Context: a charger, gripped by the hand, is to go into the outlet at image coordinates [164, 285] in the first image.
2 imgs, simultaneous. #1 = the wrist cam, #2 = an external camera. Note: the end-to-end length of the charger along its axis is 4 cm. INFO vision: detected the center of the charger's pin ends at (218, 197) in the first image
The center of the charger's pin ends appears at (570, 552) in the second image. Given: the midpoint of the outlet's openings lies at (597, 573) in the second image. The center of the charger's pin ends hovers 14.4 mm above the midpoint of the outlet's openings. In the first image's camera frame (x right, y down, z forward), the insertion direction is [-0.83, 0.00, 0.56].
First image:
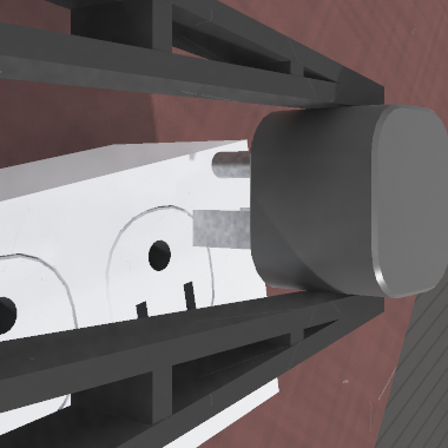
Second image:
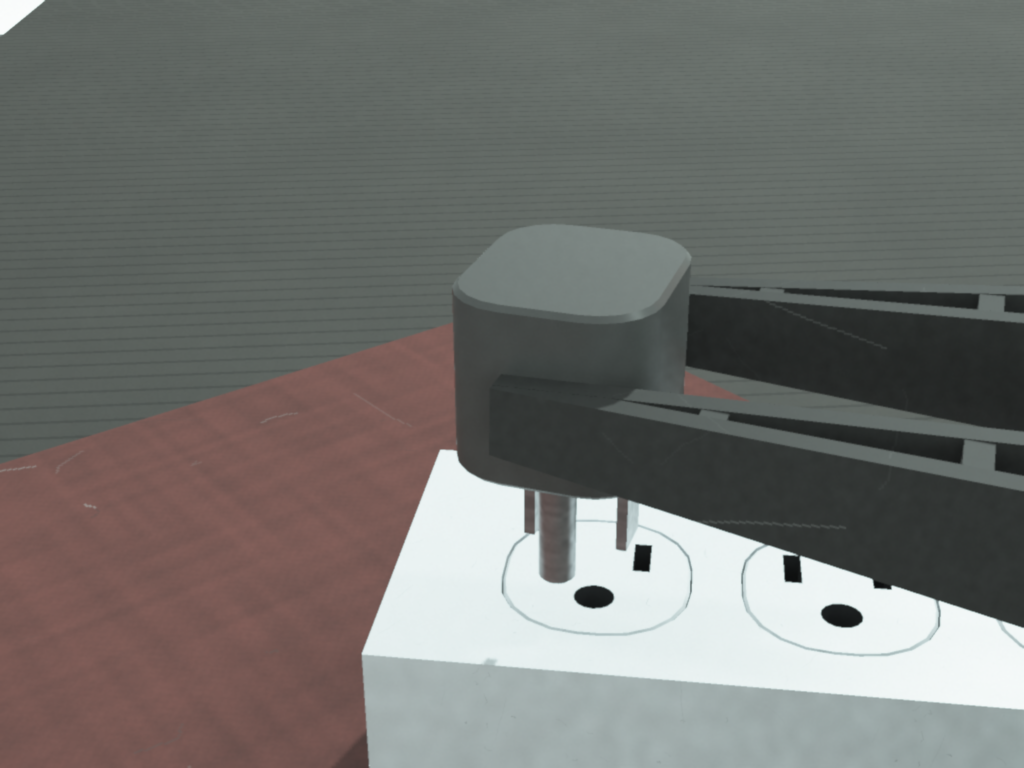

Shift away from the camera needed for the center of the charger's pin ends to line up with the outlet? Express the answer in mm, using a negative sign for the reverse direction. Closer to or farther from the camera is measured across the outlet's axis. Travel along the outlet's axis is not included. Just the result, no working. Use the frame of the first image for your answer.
2.5
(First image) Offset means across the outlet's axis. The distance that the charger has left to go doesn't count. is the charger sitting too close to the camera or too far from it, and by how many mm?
too close to the camera, 2.5 mm
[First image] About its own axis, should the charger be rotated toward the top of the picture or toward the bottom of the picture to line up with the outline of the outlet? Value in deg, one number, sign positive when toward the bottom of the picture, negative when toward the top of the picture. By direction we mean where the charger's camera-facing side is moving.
11.1
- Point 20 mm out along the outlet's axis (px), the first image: (245, 293)
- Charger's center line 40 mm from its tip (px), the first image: (415, 200)
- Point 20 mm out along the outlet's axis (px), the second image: (600, 455)
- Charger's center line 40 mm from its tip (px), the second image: (574, 268)
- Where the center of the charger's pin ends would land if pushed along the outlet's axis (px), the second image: (568, 640)
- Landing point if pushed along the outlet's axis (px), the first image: (160, 196)
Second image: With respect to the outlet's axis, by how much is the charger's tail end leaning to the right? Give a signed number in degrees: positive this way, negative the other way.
0.0
